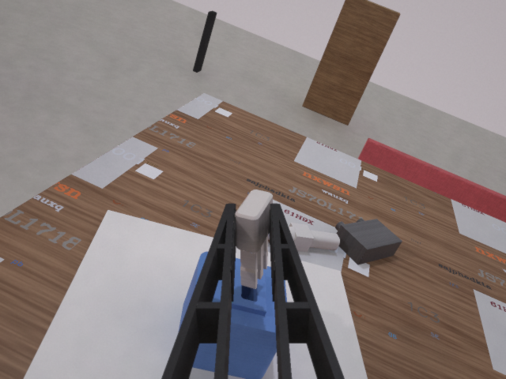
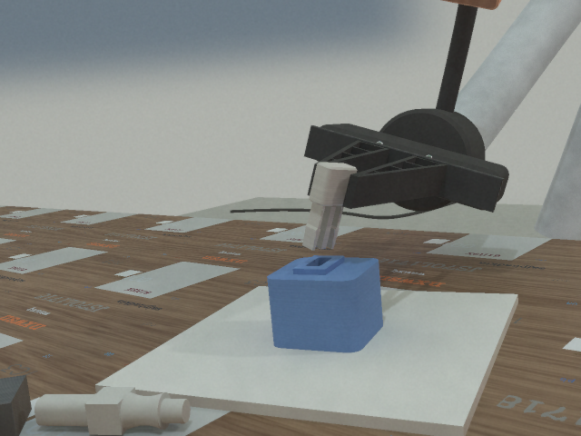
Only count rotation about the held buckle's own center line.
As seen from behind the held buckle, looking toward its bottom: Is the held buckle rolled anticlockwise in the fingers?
No
